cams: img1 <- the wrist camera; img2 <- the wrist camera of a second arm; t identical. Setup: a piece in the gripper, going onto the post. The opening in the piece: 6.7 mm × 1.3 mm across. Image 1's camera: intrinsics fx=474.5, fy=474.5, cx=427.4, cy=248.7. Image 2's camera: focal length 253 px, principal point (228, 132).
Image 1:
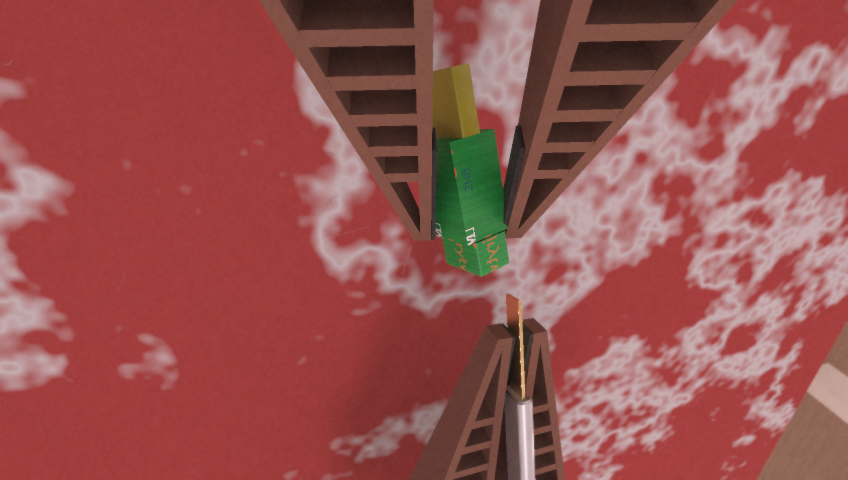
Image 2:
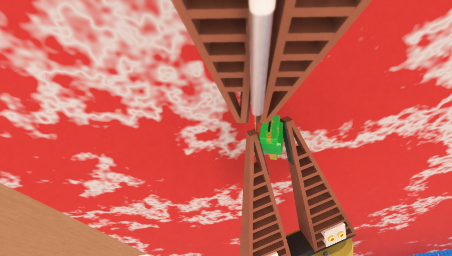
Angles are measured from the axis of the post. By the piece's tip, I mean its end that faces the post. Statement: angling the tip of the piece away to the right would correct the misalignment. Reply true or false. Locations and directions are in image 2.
true

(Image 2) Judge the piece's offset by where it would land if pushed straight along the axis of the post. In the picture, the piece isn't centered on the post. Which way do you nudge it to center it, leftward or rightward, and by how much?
Leftward, 7.1 mm

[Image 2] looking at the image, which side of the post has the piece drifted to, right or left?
right

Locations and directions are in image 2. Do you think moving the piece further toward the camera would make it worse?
No

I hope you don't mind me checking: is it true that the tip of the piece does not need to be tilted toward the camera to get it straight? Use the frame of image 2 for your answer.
No
